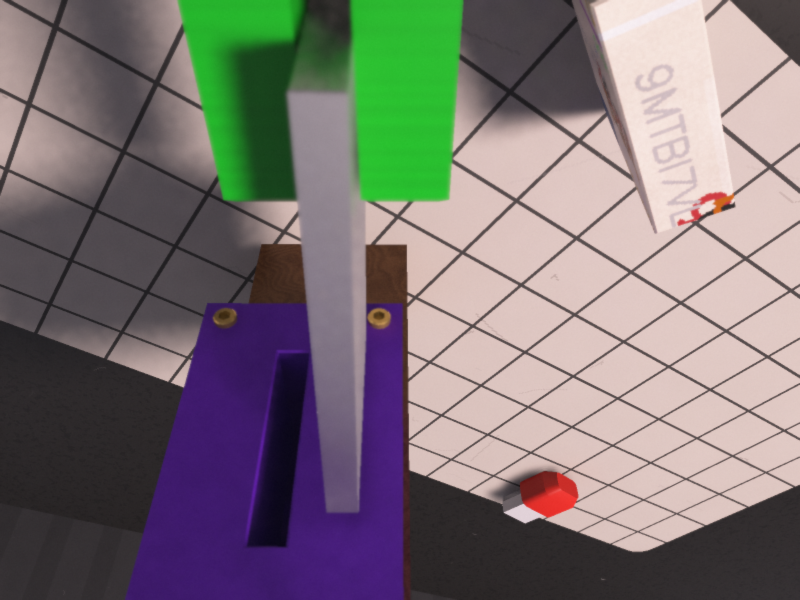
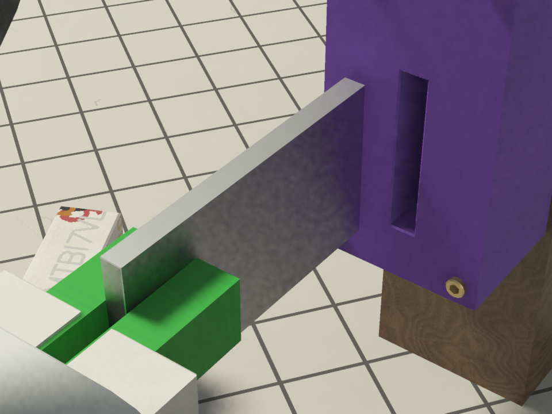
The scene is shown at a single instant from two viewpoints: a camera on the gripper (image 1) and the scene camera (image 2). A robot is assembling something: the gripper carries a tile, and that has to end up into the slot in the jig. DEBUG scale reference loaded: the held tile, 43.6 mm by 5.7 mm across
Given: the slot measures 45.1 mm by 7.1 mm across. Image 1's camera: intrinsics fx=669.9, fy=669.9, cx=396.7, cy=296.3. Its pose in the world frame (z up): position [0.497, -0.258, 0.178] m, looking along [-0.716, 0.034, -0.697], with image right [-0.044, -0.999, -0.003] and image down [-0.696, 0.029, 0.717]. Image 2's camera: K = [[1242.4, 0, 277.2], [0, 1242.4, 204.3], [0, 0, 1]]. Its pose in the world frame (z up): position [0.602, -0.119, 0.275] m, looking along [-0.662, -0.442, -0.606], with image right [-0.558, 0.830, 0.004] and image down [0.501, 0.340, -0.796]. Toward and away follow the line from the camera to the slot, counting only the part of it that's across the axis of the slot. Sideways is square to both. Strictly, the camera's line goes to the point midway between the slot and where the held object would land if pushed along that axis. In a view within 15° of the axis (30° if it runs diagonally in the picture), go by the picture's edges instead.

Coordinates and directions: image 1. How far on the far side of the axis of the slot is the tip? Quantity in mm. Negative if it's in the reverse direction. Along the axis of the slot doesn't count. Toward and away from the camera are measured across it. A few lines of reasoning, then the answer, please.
Image 1: tip at [348, 413], slot at [281, 437]
Image 2: tip at [352, 156], slot at [407, 156]
Let g be the gap along the axis, d the offset away from image 1's camera, and s the offset to the right in image 1
s ≈ 14.1 mm
In image 1 it looks 1.3 mm out along the axis: 0.55 g + 0.83 d - 0.08 s = 1.3
In image 2 it looks -8.9 mm across the axis (down is positive): 0.74 d - 0.68 s = -8.9
Solving: g = 3.0 mm, d = 0.9 mm
So: 0.9

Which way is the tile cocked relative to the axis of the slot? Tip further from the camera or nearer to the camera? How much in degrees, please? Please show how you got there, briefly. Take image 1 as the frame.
If it were straight, the tile would be seen about 35° from end-on
It's seen about 35° from end-on
Its rear end leans 35 - 35 = 0°
So: 0°

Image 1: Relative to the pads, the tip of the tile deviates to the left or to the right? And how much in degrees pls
left, 2°

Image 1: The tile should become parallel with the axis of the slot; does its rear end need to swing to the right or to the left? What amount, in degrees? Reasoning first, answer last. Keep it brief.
Tip at [348, 413]
50 mm back along its center line: [341, 219]
If it were straight, that would be at [331, 223]
The difference has a component of 10.7 px to the right
At about 6.61 px/mm, that's 10.7 / 6.61 = 1.6 mm
Its rear end leans asin(1.6 / 50) = 2° that way, so its tip points to the left
So: left, 2°
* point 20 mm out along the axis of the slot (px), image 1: [267, 377]
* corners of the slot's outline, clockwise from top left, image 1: [278, 351], [309, 351], [285, 545], [246, 545]
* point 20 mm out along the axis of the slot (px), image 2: [361, 196]
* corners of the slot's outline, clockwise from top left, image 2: [400, 71], [427, 81], [413, 235], [389, 224]
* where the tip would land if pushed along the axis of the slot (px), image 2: [359, 150]
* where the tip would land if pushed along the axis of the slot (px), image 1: [349, 421]
